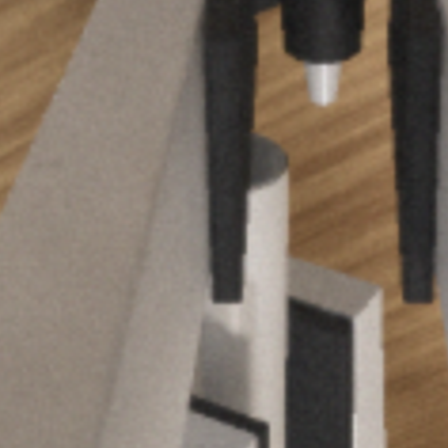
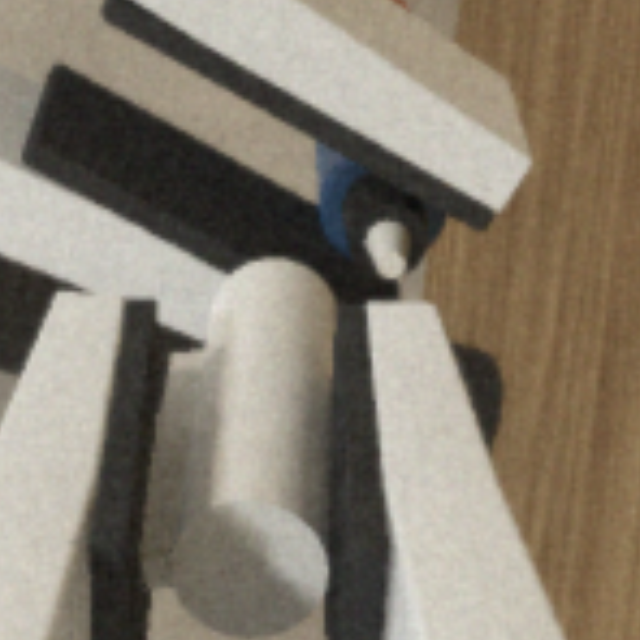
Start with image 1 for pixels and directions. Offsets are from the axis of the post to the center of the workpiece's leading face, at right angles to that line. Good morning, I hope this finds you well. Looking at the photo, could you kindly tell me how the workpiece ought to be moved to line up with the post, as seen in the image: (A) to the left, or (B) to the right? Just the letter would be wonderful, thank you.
B
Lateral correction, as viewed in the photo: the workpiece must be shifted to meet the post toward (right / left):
Right
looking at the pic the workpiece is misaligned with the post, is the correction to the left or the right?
to the right
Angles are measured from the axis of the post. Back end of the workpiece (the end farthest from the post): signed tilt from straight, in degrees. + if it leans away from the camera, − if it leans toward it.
-2°
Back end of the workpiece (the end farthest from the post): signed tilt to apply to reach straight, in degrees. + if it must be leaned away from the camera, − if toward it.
2°
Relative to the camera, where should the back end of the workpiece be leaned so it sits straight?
Away from the camera
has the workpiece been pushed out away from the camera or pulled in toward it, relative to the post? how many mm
pulled in toward the camera, 5.8 mm
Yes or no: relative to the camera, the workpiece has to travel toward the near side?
No
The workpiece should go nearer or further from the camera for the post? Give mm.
Further, 5.8 mm.
